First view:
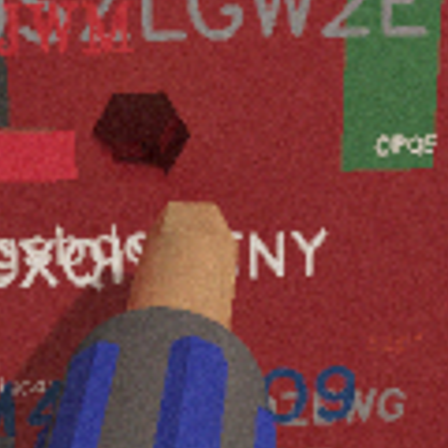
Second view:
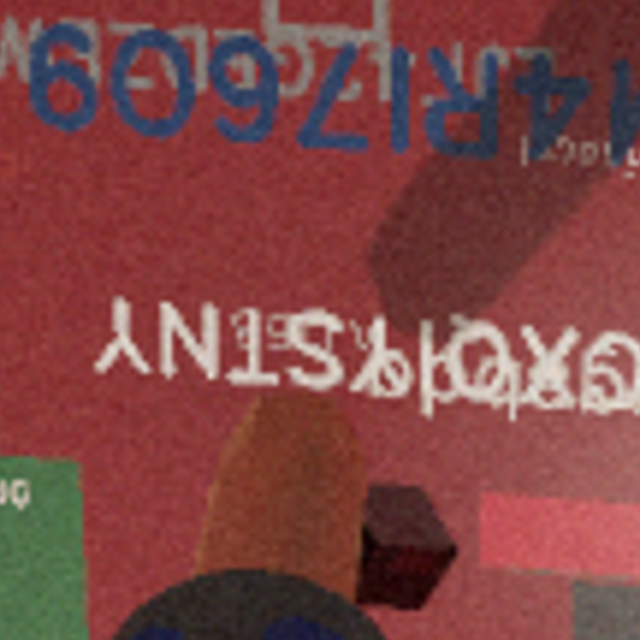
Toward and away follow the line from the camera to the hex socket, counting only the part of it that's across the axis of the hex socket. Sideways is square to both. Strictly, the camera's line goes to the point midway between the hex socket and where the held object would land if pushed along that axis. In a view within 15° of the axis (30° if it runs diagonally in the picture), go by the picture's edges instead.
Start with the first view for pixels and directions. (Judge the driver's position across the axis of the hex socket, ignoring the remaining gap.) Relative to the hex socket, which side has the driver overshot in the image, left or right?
Right

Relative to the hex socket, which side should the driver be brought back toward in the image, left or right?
Left

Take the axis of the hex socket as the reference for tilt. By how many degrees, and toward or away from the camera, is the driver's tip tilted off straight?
3 degrees, away from the camera.

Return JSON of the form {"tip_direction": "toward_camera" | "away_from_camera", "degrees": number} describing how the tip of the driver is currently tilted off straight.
{"tip_direction": "away_from_camera", "degrees": 3}

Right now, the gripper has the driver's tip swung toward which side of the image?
Right

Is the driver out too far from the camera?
Yes

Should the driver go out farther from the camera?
No
